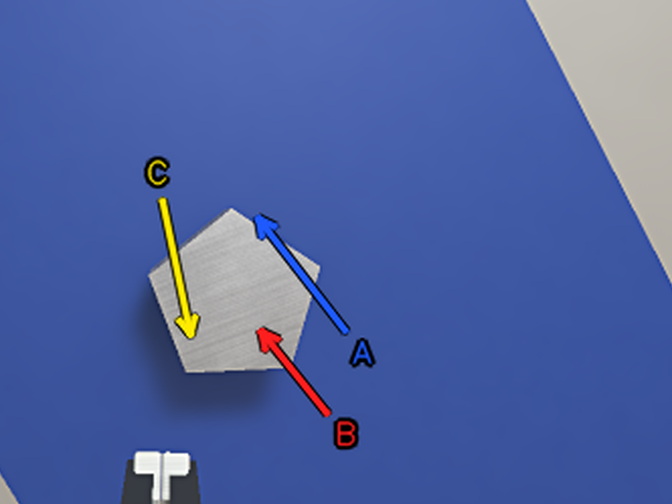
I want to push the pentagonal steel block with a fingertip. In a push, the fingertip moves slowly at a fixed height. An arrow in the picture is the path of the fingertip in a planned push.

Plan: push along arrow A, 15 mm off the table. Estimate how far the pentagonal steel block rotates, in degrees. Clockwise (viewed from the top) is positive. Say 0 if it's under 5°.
-40
